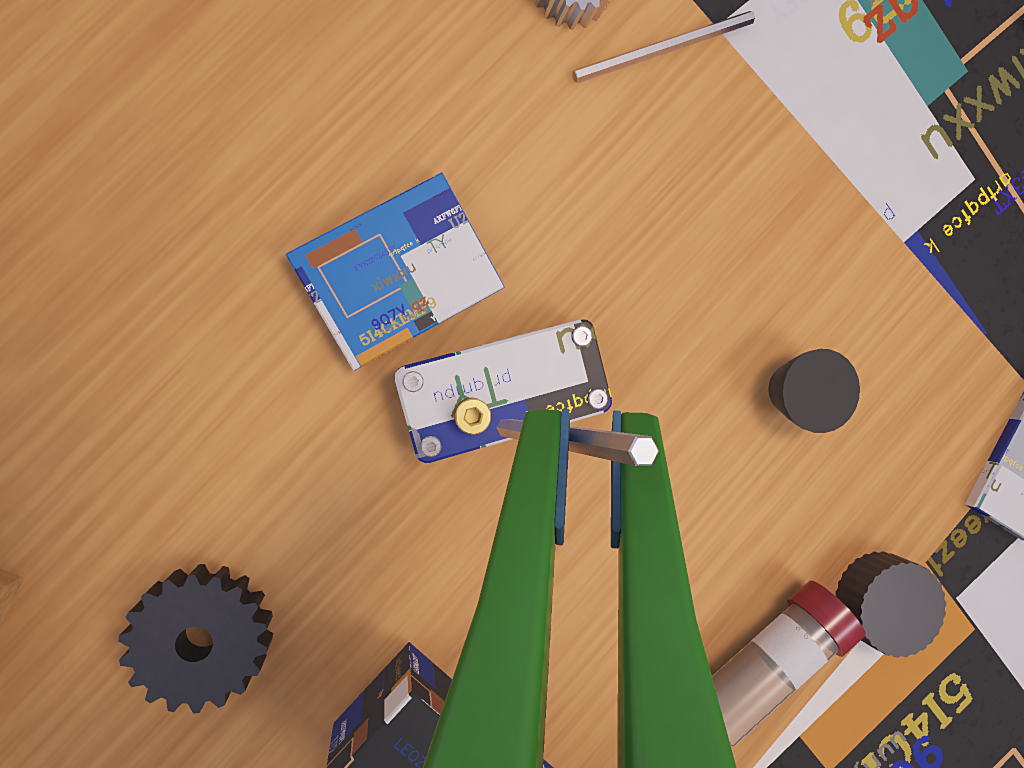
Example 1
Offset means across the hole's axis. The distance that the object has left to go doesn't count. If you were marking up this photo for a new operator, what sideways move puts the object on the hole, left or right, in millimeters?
Left, 1 mm
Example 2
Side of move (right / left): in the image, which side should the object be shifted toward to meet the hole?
Left
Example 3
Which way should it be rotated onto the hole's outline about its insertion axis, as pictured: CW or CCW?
CCW
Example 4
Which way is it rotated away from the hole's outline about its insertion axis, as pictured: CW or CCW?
CW
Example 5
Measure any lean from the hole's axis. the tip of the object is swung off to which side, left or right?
left
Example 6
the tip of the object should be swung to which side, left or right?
right
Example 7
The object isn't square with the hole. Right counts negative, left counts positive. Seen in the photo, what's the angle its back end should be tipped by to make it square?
6°
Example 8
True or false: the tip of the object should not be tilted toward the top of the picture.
False
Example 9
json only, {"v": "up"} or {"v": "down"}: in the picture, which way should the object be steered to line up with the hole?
{"v": "down"}
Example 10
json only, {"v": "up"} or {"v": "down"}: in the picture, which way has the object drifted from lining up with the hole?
{"v": "up"}
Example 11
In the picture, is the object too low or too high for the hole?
It's too high in the picture.
